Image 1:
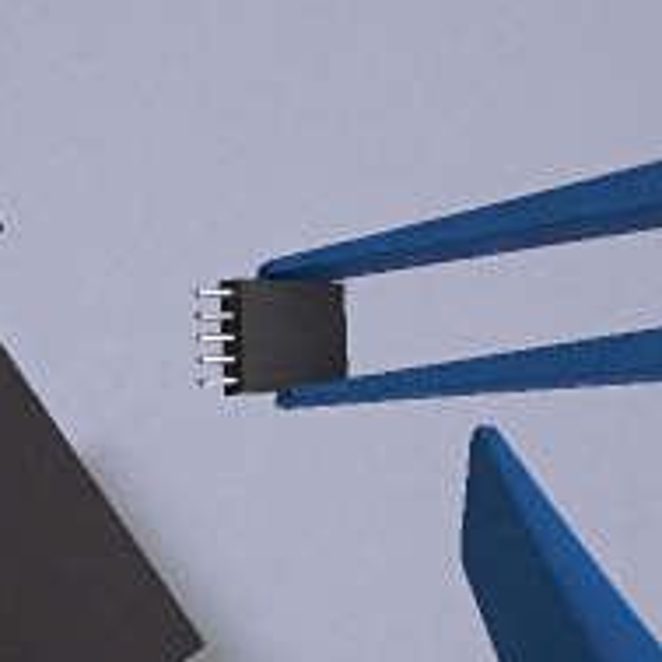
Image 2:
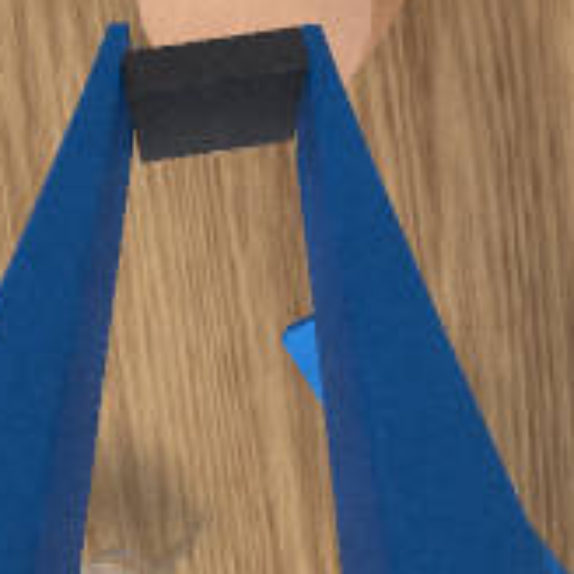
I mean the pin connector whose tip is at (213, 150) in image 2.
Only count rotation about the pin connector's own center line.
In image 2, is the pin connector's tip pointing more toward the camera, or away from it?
away
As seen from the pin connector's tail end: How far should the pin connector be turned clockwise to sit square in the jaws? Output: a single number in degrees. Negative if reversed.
9
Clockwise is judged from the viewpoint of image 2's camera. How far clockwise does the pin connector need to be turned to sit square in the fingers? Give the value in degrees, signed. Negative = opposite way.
9
